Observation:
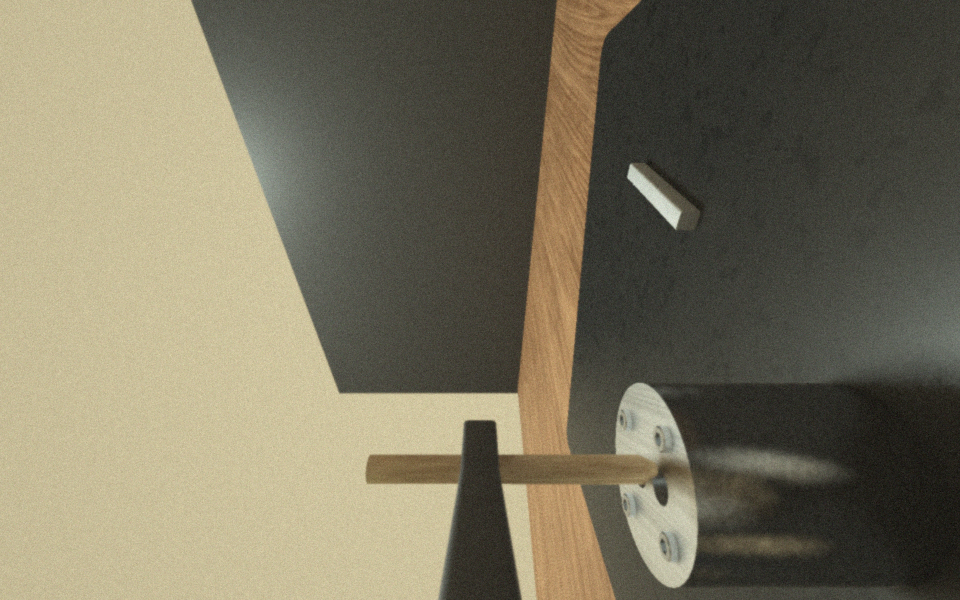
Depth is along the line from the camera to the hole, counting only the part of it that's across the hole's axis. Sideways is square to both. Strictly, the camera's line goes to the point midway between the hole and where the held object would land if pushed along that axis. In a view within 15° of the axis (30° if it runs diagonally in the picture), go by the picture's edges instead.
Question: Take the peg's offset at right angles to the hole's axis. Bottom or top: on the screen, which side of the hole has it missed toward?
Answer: top

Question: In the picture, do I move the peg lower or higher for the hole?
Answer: Move it lower in the picture.

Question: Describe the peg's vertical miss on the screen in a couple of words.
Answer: Too far up
